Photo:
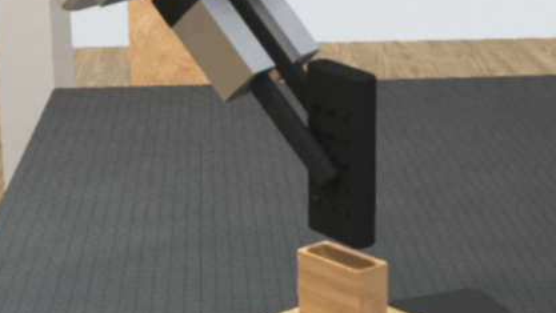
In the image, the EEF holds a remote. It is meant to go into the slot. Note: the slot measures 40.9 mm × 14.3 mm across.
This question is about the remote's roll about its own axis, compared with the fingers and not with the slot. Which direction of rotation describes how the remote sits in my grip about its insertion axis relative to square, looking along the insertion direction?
Clockwise
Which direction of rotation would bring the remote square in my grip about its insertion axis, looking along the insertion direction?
Counterclockwise
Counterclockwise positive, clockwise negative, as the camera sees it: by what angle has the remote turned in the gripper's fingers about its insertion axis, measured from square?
-15°
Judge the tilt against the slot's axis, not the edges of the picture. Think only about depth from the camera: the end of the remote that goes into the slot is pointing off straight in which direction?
Away from the camera
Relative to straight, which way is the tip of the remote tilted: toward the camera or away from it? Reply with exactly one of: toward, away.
away
